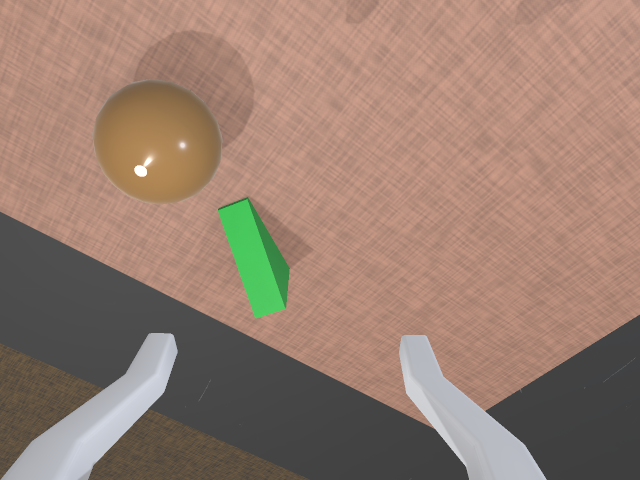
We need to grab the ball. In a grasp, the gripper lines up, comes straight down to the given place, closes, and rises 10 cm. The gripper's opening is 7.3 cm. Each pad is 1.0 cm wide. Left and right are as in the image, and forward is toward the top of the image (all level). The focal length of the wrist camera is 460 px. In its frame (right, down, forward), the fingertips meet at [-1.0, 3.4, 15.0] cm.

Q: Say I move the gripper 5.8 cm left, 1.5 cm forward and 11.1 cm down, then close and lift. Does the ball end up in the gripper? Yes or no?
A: No

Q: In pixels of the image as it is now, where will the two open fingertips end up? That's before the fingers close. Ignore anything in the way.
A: [112, 156] and [257, 157]

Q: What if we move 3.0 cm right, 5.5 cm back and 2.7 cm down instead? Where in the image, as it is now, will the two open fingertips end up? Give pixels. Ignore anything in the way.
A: [282, 383] and [447, 384]

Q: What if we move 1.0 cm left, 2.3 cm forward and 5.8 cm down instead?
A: [178, 193] and [360, 194]
